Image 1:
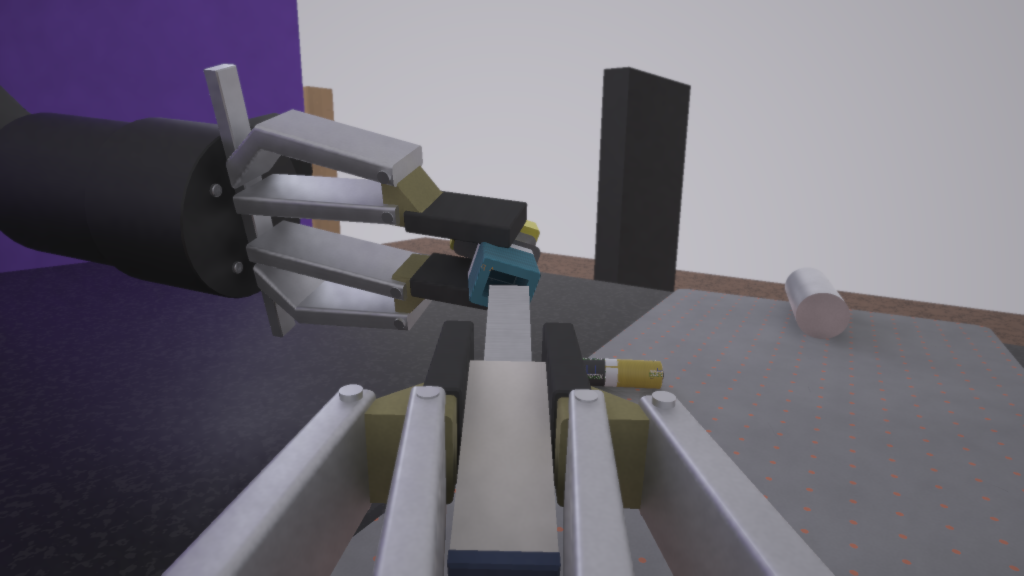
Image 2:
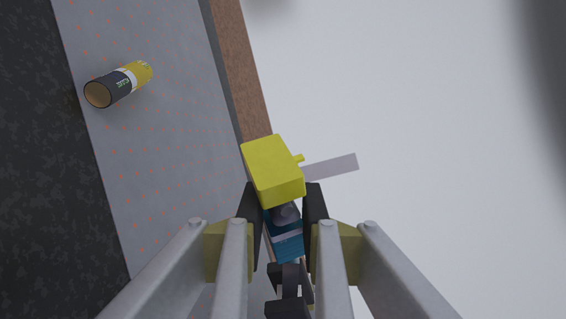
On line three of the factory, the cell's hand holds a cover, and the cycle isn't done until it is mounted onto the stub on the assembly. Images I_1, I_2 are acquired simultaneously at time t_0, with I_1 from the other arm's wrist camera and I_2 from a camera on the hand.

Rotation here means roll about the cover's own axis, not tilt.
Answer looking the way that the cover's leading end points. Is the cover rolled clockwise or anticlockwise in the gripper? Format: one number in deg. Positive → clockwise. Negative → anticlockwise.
-19

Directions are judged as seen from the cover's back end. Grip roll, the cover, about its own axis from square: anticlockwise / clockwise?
Anticlockwise

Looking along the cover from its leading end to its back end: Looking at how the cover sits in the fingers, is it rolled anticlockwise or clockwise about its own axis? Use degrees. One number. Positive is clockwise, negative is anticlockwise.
19

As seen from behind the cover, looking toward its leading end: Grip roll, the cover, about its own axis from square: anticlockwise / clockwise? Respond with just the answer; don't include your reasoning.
Anticlockwise
